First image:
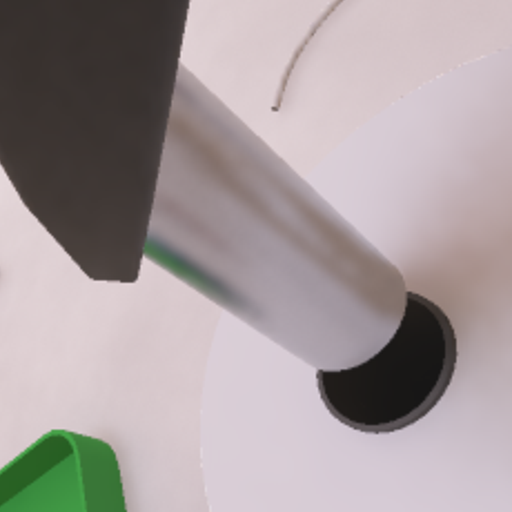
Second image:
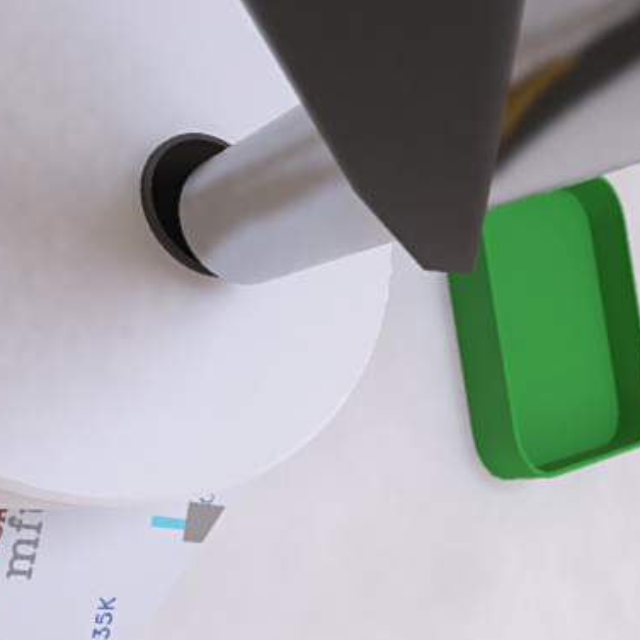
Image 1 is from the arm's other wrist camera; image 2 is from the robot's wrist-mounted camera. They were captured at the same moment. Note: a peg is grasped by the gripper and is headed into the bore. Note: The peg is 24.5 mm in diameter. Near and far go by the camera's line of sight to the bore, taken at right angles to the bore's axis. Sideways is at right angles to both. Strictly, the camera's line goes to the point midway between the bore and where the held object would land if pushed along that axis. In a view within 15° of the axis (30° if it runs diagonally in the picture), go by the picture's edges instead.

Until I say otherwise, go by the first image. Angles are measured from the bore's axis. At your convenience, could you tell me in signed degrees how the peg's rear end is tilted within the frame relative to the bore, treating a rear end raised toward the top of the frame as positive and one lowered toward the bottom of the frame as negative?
+6°
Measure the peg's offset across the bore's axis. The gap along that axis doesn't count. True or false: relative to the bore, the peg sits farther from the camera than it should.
True
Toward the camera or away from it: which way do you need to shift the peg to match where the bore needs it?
Toward
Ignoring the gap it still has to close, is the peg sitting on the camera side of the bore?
No
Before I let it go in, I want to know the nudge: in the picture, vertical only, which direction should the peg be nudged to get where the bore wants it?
Down
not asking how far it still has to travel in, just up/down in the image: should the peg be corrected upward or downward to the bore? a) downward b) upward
a
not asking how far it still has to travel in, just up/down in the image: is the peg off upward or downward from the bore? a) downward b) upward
b
